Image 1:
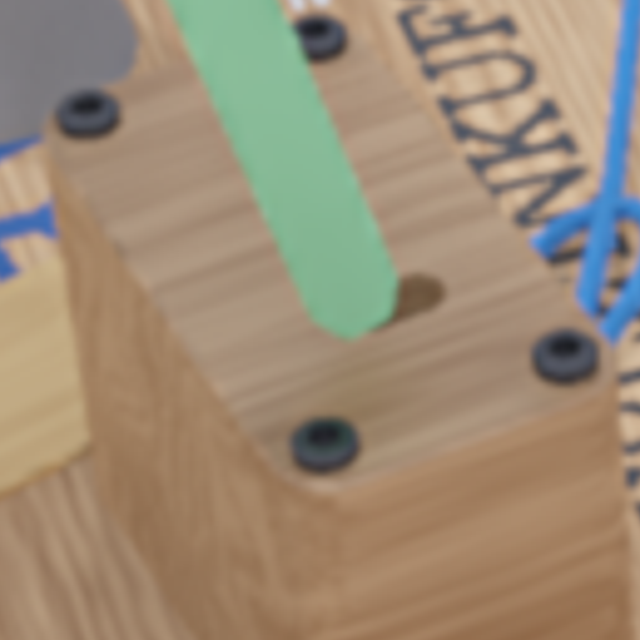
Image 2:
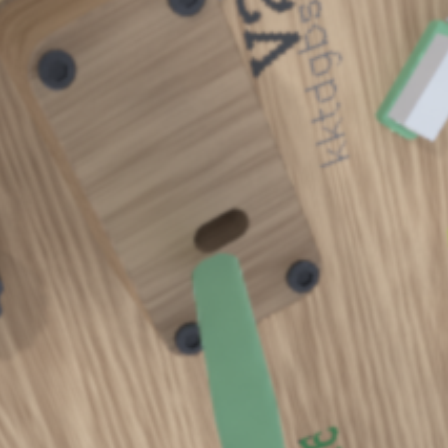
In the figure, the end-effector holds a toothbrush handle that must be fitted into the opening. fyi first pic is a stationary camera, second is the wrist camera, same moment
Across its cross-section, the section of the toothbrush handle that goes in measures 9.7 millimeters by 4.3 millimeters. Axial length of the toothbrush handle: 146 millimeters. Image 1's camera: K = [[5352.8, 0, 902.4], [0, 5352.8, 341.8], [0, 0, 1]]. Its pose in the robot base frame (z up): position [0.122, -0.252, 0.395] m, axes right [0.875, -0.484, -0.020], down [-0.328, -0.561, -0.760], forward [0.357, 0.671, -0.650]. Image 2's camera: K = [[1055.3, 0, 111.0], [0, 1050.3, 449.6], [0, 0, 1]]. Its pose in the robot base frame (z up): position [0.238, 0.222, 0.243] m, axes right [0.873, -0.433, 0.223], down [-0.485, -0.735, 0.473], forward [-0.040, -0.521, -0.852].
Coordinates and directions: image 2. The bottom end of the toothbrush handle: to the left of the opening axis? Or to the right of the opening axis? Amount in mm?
Left, 2.1 mm
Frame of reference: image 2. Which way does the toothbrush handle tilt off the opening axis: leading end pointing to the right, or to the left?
Right
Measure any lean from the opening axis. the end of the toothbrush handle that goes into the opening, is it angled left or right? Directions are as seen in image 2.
right
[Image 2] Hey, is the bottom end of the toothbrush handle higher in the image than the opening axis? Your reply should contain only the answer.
No
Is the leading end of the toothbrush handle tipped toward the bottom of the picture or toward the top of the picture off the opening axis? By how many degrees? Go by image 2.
Up, 3°
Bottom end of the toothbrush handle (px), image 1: (365, 322)
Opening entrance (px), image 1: (390, 303)
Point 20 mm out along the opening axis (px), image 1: (373, 147)
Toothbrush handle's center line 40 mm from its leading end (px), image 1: (234, 26)
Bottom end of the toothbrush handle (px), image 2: (213, 262)
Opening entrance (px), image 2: (221, 231)
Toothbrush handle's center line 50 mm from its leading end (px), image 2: (239, 382)
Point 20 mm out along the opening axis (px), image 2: (256, 263)
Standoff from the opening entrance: 2.3 mm
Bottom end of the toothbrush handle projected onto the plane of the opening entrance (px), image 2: (209, 258)
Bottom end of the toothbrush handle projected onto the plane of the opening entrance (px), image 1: (367, 340)
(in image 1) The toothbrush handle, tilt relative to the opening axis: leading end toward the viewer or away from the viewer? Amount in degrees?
Away, 2°
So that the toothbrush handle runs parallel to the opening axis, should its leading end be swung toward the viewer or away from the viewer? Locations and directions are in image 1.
Toward
